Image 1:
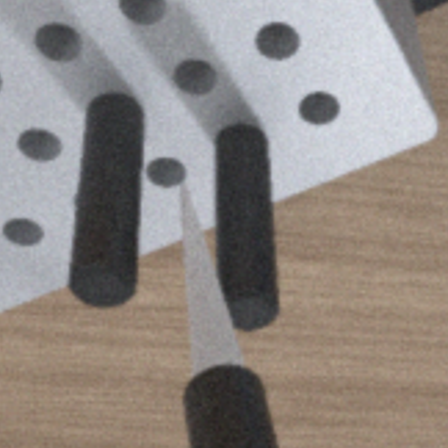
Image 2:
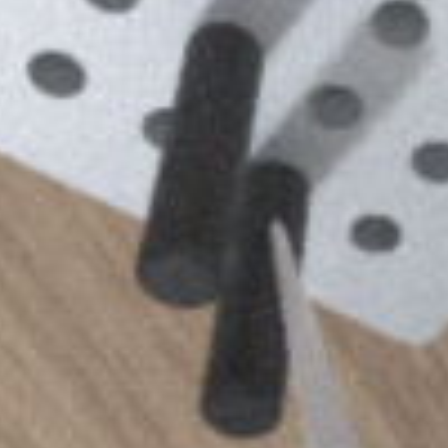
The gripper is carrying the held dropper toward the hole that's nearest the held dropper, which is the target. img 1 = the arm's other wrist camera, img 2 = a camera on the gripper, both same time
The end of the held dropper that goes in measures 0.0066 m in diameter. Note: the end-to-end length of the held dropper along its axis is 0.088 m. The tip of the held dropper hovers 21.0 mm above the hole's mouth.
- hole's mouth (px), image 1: [195, 77]
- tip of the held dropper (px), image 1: [183, 188]
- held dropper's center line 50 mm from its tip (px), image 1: [224, 398]
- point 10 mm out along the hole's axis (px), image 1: [195, 117]
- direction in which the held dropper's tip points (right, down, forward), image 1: [-0.27, -0.60, 0.76]
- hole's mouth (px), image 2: [335, 107]
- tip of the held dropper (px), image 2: [276, 226]
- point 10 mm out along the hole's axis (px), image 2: [328, 161]
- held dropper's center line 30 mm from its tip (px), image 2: [323, 419]
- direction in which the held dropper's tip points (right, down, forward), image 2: [-0.26, -0.71, 0.66]
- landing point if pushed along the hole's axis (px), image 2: [293, 109]
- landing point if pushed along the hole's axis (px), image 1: [184, 100]

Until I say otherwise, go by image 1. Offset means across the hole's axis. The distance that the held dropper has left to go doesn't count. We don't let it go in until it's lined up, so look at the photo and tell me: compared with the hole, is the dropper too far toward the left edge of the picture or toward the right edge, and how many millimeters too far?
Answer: Toward the left edge, 1.7 mm

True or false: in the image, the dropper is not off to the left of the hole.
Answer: False

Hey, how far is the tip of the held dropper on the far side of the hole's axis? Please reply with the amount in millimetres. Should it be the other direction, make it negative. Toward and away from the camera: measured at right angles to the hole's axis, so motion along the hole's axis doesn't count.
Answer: +4.8

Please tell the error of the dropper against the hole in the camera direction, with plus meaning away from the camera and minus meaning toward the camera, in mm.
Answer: +4.8 mm

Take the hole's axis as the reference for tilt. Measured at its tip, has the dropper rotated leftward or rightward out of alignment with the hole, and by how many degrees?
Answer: Leftward, 6°

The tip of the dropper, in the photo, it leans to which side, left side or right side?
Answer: left

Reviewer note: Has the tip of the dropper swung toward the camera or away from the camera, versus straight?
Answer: The tip has swung 14° away from the camera.

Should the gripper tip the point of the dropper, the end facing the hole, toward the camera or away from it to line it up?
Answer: Toward the camera

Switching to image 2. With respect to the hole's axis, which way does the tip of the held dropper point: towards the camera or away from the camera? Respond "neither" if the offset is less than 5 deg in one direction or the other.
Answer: neither

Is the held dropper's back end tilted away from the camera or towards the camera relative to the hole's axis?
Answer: towards

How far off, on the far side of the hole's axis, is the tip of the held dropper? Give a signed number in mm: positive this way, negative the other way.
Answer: +1.3

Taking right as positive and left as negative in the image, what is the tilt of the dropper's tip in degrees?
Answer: -15°

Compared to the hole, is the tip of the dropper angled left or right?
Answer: Left.
